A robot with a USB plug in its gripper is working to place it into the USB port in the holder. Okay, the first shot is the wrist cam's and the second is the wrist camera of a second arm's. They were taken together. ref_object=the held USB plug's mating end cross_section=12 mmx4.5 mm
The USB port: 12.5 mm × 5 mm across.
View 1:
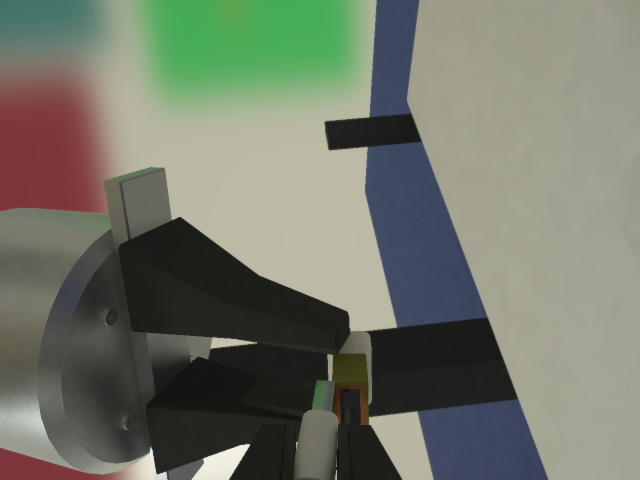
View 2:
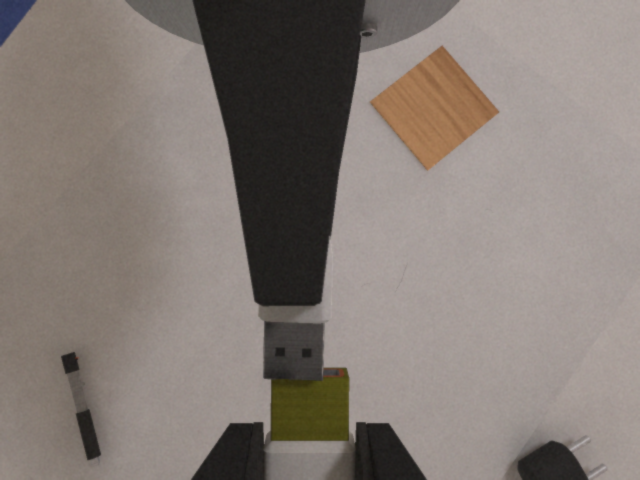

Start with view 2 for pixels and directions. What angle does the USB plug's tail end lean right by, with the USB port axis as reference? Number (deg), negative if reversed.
1.0
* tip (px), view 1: [325, 401]
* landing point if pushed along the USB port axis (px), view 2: [293, 380]
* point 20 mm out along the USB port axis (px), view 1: [351, 472]
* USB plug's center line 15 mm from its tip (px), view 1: [319, 445]
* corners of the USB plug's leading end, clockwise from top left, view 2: [265, 372], [323, 374], [322, 381], [262, 379]
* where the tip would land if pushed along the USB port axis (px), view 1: [325, 399]
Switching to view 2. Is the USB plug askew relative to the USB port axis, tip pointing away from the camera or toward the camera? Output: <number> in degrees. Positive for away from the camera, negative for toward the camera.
3.4
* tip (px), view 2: [293, 376]
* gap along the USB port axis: 0.8 mm
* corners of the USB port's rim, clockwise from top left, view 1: [339, 388], [360, 388], [361, 432], [340, 432]
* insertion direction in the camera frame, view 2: [-0.01, 1.00, 0.01]
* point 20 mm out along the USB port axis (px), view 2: [310, 279]
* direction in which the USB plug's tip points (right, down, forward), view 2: [-0.03, 1.00, 0.07]
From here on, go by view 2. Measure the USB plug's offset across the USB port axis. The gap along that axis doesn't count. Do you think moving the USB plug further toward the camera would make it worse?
Yes
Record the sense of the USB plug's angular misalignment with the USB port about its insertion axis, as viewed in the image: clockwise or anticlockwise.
clockwise
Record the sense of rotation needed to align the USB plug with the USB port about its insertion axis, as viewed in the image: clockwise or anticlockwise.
anticlockwise
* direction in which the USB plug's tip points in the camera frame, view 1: [0.10, -0.34, 0.94]
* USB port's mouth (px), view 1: [350, 410]
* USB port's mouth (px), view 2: [310, 372]
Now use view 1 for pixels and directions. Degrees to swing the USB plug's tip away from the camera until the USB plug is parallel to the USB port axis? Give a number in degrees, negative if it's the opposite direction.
1.2
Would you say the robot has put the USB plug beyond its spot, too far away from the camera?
No
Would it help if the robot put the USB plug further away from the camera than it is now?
Yes
